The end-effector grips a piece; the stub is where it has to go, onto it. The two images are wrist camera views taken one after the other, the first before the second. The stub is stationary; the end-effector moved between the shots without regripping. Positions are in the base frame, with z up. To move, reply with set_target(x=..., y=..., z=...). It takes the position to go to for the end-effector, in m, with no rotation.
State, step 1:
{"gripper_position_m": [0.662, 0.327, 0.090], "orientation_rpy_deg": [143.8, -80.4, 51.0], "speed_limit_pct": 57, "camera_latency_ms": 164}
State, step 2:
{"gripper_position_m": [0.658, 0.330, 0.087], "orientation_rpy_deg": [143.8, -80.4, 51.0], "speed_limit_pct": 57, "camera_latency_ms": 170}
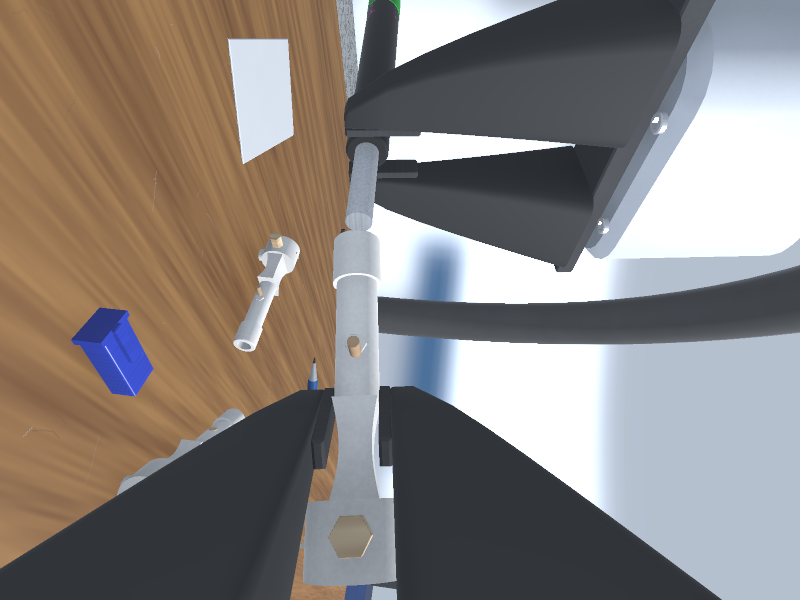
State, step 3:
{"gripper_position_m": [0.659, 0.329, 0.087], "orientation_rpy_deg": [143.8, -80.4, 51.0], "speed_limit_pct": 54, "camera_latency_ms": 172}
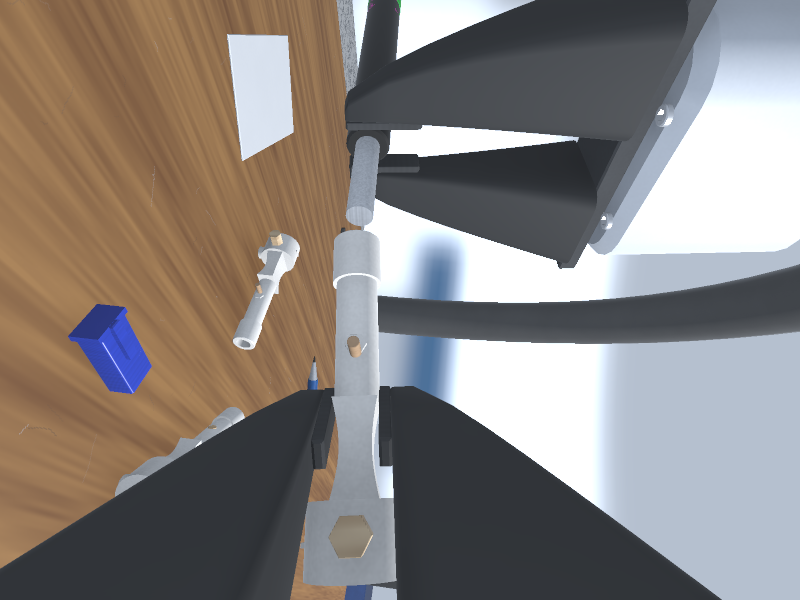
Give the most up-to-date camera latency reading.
172 ms
